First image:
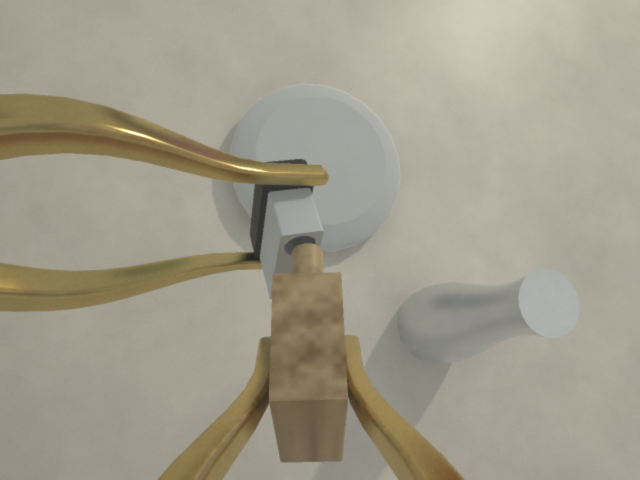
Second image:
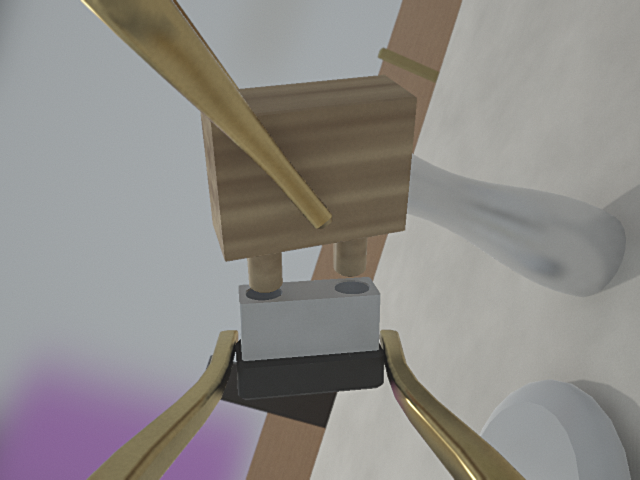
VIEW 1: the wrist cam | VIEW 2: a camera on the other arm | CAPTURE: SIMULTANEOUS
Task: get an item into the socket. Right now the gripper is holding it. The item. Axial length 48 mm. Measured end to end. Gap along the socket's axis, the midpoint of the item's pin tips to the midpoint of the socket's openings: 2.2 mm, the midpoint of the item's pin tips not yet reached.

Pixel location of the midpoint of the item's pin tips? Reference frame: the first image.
(308, 273)
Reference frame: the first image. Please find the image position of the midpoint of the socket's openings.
(294, 267)
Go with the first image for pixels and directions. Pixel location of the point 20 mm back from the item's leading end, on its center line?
(308, 333)
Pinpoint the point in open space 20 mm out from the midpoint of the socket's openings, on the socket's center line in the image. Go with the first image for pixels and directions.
(311, 327)
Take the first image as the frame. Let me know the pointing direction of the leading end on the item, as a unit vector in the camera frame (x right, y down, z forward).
[-0.02, -0.80, 0.60]
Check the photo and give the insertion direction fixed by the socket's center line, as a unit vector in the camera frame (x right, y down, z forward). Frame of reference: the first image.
[-0.25, -0.81, 0.53]
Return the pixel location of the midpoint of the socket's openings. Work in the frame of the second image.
(308, 289)
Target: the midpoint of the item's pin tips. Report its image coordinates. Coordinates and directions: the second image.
(308, 276)
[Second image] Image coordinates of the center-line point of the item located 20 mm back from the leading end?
(307, 208)
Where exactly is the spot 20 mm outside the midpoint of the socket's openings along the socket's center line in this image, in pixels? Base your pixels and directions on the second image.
(307, 213)
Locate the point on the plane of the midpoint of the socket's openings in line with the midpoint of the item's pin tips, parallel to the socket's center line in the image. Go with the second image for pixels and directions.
(308, 284)
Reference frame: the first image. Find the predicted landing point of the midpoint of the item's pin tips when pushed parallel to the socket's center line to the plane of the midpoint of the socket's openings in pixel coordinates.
(306, 266)
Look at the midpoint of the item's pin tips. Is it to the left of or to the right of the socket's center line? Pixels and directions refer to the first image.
right
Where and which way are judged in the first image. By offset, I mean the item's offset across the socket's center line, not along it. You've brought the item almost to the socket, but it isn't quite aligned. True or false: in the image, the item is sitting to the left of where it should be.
False
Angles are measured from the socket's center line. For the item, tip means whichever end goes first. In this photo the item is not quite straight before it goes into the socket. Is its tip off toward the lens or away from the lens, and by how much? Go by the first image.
Away from the lens, 6°
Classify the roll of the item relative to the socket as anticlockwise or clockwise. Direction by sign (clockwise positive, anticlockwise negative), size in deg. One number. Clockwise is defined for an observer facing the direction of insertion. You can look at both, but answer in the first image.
-9
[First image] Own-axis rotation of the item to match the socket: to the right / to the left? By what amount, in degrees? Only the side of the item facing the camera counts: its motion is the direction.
9° right
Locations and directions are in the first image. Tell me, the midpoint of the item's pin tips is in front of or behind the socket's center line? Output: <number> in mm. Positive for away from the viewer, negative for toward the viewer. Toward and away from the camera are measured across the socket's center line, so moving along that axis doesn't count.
1.6
